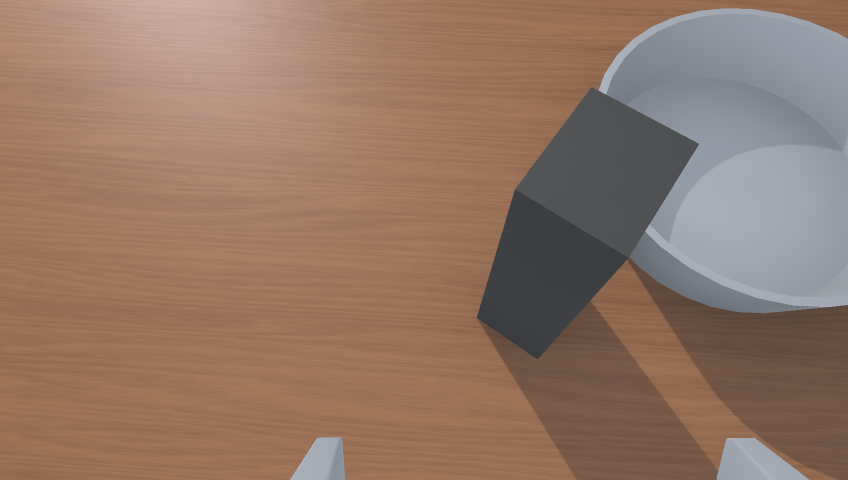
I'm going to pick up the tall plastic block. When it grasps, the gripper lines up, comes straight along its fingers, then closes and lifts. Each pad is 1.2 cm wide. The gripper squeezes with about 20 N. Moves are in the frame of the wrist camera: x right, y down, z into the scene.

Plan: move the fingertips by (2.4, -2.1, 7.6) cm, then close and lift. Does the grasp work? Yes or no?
No
